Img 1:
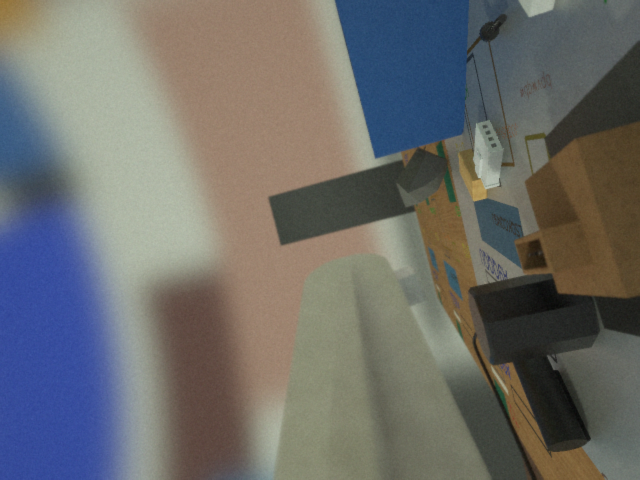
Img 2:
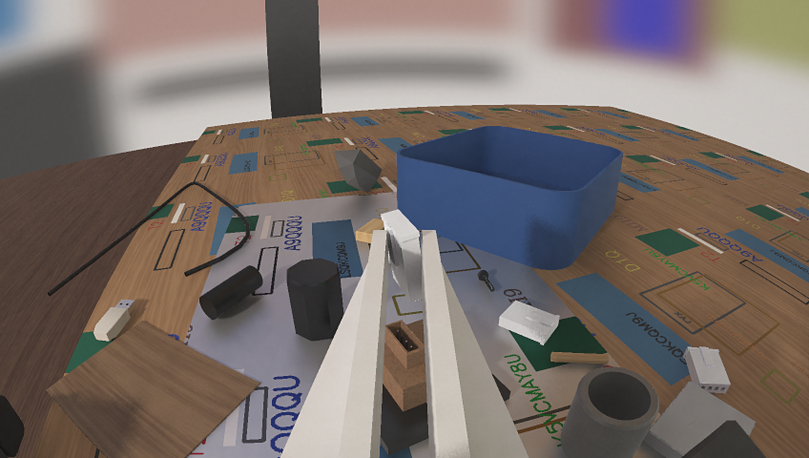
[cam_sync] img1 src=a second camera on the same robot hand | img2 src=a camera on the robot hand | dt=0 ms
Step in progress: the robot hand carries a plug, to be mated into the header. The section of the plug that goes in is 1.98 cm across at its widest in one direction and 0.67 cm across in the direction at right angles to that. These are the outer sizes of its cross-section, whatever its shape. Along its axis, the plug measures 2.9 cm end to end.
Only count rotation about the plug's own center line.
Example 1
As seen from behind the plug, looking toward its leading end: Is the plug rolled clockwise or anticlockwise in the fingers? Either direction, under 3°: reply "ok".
anticlockwise
